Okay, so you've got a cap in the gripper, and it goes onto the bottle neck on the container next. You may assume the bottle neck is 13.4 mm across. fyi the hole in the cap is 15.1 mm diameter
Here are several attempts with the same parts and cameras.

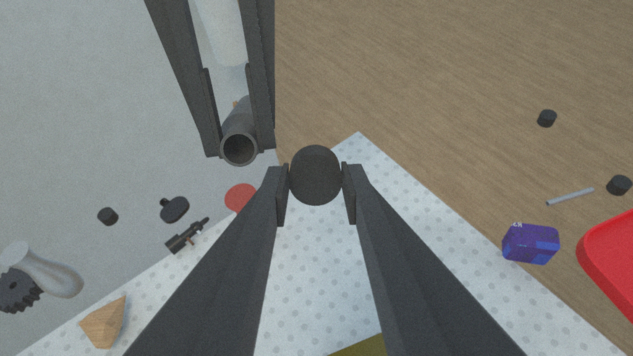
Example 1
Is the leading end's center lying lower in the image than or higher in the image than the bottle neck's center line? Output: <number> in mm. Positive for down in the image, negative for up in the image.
8
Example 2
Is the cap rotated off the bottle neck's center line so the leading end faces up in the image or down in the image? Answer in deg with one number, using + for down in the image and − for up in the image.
-1
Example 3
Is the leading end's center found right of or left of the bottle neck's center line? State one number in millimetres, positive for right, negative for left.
27
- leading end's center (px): (315, 168)
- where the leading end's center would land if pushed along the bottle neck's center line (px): (314, 167)

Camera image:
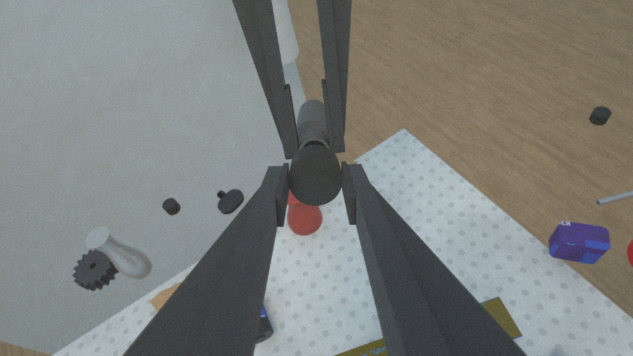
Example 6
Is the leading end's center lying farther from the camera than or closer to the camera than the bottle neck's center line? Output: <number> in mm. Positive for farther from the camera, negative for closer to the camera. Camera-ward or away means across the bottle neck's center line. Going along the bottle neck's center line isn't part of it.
0
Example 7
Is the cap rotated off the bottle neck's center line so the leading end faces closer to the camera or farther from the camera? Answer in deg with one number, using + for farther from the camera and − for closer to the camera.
0
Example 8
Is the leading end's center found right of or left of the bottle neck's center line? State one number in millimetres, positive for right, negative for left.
0
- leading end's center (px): (315, 168)
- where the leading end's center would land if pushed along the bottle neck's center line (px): (314, 153)

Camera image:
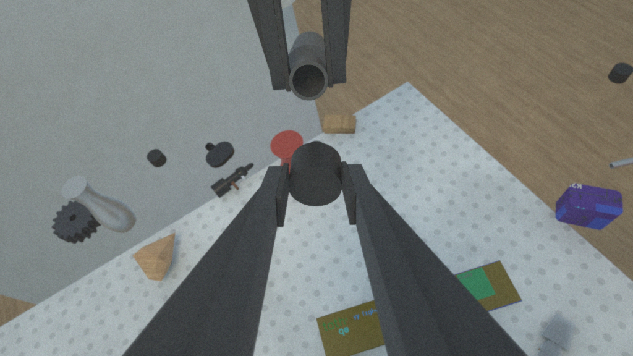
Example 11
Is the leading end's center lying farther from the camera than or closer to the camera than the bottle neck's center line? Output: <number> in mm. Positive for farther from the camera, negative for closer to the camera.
28
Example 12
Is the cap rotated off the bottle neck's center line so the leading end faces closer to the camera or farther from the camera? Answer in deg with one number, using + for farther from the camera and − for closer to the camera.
-18
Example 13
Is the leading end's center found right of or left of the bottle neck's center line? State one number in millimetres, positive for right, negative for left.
2
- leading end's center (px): (316, 161)
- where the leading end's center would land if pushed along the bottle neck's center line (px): (316, 158)

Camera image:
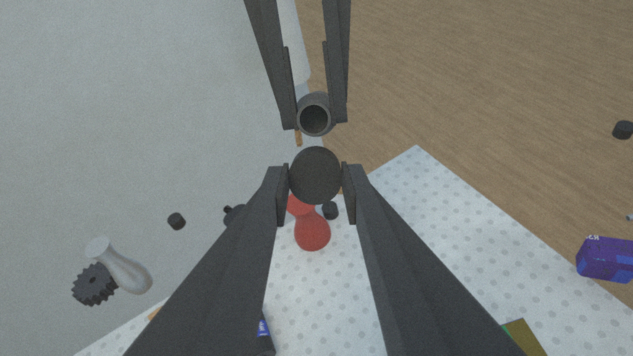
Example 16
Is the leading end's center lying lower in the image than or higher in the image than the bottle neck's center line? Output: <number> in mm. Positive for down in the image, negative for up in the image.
18
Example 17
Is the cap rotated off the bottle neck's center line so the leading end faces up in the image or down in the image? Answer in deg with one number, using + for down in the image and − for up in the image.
0
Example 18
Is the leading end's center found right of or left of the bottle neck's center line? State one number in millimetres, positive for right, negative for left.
1
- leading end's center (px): (316, 170)
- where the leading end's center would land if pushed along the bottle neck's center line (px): (316, 164)

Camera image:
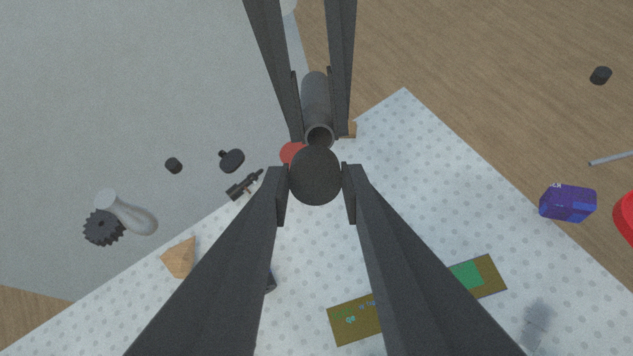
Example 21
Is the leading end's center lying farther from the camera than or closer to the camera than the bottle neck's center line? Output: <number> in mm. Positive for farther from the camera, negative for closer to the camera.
0
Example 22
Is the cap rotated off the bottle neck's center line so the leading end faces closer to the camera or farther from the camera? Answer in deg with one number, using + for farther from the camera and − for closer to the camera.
8
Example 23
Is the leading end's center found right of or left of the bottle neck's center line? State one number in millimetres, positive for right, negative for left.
-3
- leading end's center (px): (315, 168)
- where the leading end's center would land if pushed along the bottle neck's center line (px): (313, 138)

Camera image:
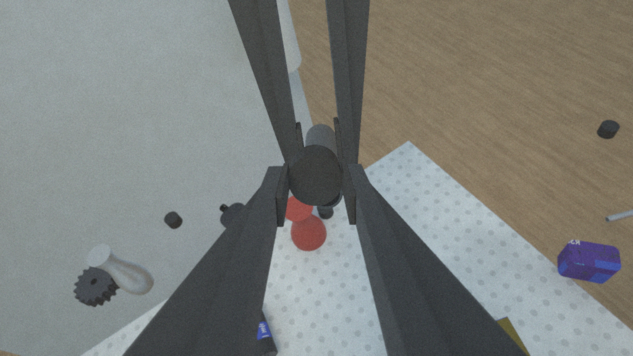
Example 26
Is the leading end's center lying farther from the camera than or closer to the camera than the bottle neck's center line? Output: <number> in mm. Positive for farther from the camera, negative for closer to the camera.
-14
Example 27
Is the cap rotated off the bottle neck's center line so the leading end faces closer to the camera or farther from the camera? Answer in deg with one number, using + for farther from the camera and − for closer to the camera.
0
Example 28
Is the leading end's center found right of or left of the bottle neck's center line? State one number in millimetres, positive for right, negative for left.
-4
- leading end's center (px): (315, 168)
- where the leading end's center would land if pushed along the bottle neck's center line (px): (314, 160)

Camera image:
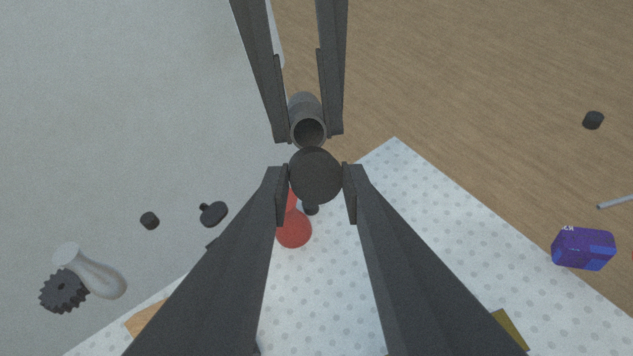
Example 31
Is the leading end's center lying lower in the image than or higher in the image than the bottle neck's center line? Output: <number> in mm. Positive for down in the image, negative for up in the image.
14
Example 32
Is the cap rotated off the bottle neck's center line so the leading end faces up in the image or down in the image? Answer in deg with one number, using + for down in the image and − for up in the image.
3
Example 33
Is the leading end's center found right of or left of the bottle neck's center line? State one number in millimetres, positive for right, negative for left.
1
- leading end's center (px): (311, 170)
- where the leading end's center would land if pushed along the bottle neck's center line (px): (311, 169)

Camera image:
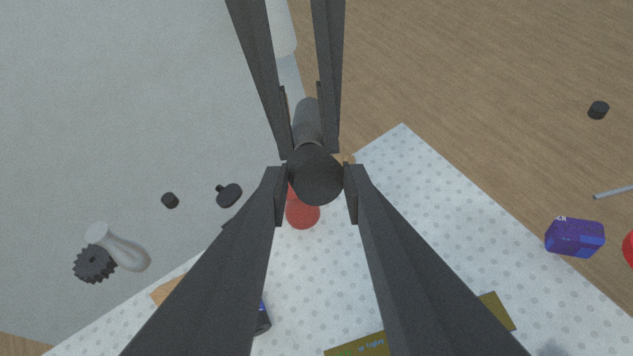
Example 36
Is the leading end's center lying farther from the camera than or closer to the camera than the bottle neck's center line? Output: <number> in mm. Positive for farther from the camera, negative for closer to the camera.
-2
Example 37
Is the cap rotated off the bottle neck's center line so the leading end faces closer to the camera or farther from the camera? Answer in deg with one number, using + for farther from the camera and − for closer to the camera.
-2
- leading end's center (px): (308, 167)
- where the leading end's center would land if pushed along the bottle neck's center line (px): (309, 150)
